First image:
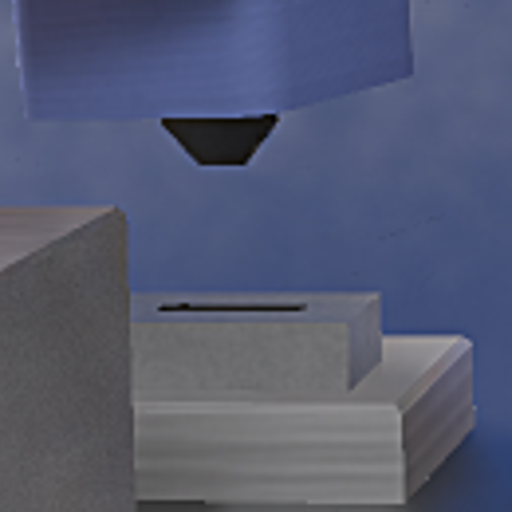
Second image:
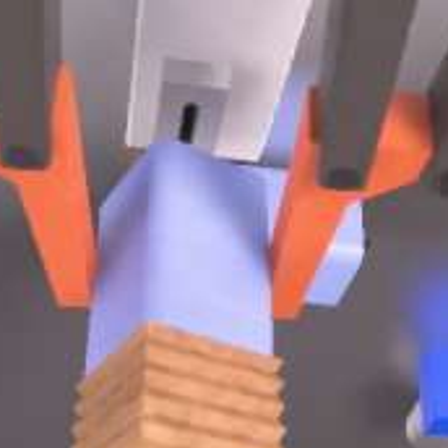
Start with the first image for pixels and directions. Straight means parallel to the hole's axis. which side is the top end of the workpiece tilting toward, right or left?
left
